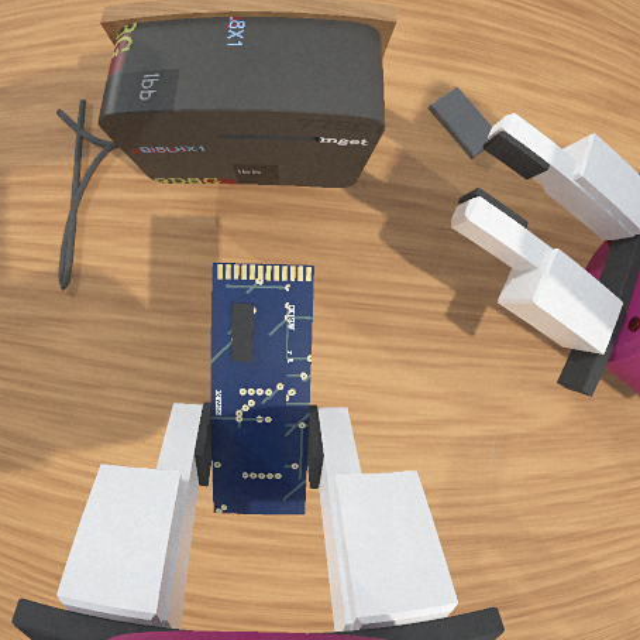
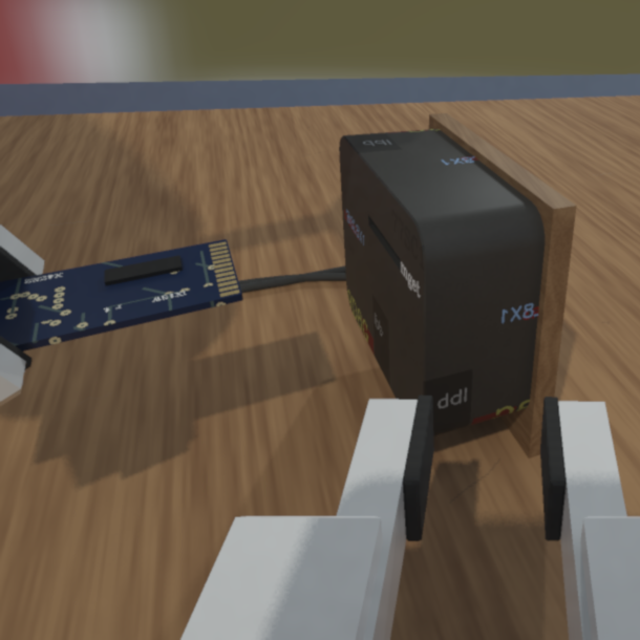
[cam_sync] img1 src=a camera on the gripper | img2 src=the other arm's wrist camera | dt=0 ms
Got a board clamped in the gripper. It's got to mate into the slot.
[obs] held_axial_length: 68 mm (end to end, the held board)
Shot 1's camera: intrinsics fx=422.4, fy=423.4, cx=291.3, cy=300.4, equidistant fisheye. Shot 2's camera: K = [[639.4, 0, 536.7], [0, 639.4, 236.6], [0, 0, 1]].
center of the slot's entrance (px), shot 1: (267, 137)
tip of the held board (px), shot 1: (263, 263)
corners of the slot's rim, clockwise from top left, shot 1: (216, 134), (319, 137), (318, 141), (218, 138)
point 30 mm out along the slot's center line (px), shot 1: (261, 248)
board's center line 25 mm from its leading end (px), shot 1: (260, 363)
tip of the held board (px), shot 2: (234, 267)
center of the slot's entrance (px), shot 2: (383, 241)
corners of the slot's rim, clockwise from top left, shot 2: (368, 214), (400, 259), (400, 271), (368, 225)
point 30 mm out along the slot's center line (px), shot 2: (251, 260)
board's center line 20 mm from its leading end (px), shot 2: (130, 289)
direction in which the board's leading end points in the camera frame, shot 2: [0.87, -0.20, 0.45]
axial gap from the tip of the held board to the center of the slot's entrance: 33.7 mm
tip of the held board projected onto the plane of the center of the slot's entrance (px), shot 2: (384, 245)
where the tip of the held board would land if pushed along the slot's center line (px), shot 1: (270, 138)
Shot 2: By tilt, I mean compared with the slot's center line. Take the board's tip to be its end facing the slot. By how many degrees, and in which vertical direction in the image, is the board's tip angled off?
4° up
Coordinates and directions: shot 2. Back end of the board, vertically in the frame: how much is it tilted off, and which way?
4°, down
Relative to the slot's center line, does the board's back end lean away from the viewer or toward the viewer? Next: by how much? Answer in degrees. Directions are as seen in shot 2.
1° away
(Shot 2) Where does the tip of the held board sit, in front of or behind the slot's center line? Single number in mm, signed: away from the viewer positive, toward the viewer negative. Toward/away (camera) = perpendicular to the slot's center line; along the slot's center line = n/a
-0.2
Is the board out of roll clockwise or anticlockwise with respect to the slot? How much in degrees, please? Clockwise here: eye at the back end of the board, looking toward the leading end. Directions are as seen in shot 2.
2° clockwise
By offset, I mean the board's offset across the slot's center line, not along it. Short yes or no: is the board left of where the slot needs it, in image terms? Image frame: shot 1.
No
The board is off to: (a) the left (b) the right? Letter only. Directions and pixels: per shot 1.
b
